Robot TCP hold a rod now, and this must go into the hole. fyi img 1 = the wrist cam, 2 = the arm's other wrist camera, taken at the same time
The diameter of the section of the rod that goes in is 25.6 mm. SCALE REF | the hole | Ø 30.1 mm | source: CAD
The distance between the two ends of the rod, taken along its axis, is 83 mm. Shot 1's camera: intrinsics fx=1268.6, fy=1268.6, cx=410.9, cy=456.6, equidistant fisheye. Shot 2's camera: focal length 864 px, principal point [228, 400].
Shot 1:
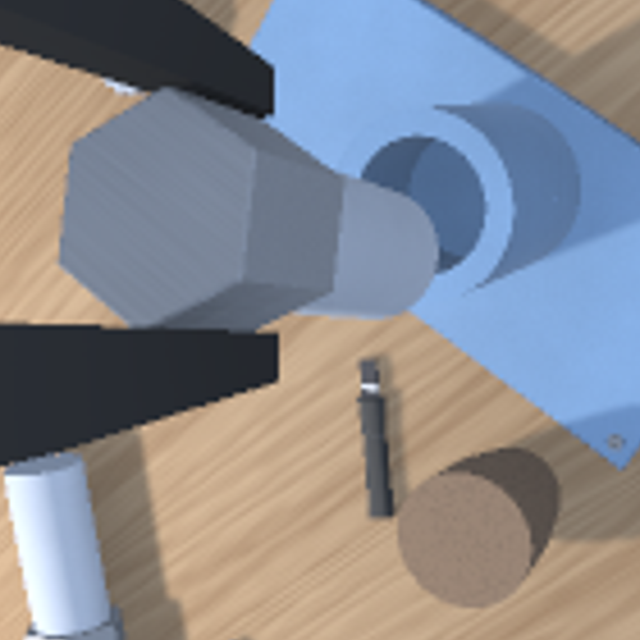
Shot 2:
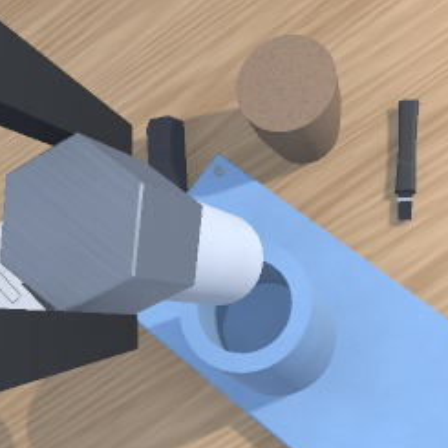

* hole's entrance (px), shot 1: [419, 206]
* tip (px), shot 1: [375, 254]
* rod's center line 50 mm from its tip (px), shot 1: [260, 230]
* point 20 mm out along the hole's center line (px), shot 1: [379, 215]
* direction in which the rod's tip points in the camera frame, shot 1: [0.34, -0.07, 0.94]
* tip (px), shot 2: [219, 259]
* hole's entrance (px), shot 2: [244, 305]
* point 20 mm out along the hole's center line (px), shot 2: [226, 288]
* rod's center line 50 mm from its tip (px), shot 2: [142, 241]
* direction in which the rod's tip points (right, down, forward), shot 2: [0.34, -0.07, 0.94]
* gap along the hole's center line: 26 mm
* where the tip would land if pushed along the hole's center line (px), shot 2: [242, 283]
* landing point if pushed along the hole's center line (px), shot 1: [426, 238]
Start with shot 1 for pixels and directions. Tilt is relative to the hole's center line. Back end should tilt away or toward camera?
away
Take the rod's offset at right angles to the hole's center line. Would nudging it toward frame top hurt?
No
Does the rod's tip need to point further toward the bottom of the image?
No
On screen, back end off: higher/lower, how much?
Higher, 11°
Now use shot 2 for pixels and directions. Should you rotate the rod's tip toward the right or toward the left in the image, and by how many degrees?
Toward the left, 5°
